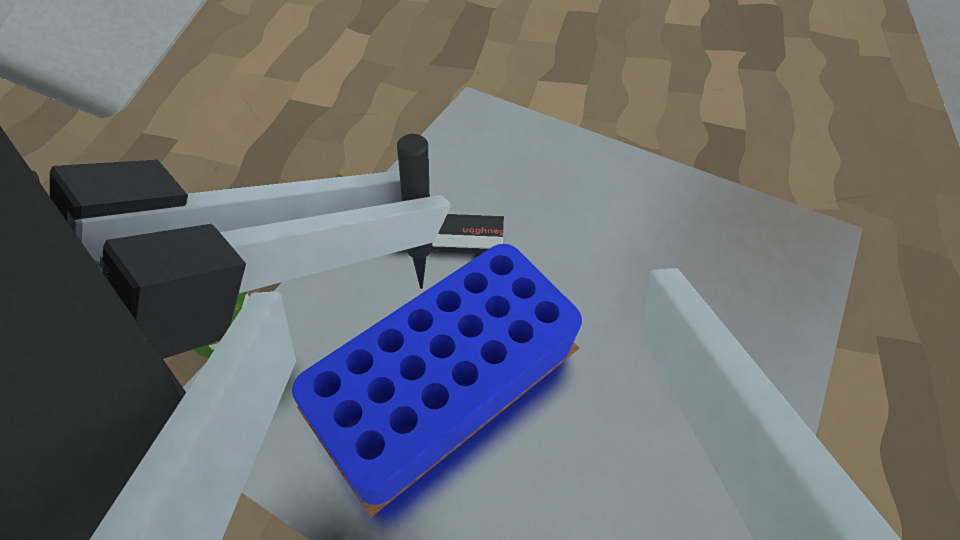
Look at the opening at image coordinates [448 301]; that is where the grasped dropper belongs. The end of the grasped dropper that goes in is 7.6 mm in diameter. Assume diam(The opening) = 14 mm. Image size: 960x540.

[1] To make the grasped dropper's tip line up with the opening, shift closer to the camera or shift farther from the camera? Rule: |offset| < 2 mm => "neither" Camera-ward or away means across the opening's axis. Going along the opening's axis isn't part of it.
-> Farther

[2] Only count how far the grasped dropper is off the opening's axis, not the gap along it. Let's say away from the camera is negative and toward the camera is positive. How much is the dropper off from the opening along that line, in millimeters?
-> +7.0 mm

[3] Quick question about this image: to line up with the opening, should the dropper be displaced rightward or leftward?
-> It should be displaced rightward.

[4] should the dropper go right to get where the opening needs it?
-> yes

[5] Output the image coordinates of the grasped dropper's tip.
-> (421, 287)

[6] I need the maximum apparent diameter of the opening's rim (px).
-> 25 px

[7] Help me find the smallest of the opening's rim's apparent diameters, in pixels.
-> 22 px

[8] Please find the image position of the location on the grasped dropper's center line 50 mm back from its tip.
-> (417, 228)

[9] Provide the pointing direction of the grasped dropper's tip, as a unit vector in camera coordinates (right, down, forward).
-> [-0.06, 0.54, 0.84]

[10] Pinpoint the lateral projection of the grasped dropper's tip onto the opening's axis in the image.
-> (449, 275)

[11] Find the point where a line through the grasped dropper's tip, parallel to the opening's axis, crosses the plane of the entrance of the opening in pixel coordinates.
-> (423, 313)
